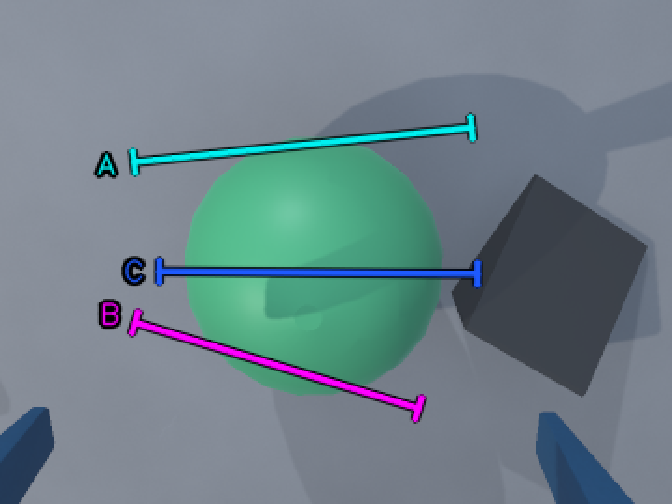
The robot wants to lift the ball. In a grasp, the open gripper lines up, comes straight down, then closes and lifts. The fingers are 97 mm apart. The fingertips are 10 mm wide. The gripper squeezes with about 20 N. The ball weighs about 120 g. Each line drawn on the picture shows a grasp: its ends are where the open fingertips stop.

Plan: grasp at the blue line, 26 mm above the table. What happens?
It's held firmly, and lifts cleanly.
